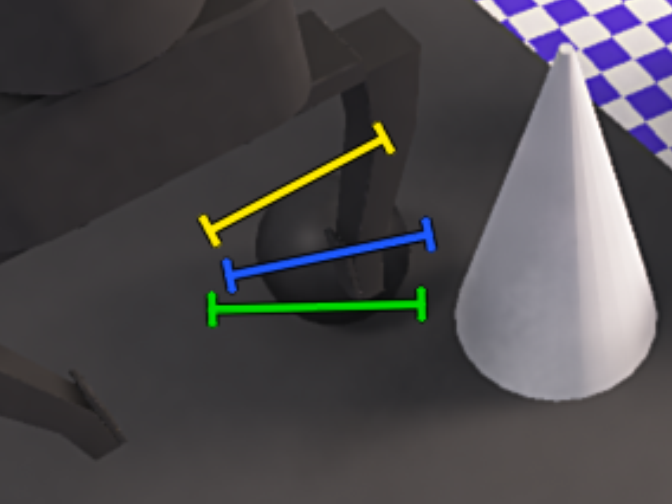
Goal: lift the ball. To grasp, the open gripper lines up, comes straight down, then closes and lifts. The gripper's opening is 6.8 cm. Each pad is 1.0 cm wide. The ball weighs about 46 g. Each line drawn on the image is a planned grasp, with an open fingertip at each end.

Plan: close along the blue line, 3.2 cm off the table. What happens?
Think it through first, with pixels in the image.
Open fingertips: [229, 275] and [428, 234]
Way in: clear.
The fingers overlap it by 2.0 cm from their tips.
Width at the pads: 5.0 cm
Once gripped, the pads press on it about 10° from head-on.
Weight: about 46 g
Center of mass: [334, 249], 0.7 cm horizontally from the middle of where it's gripped
The pads can hold that.
Answer: It's held firmly, and lifts cleanly.
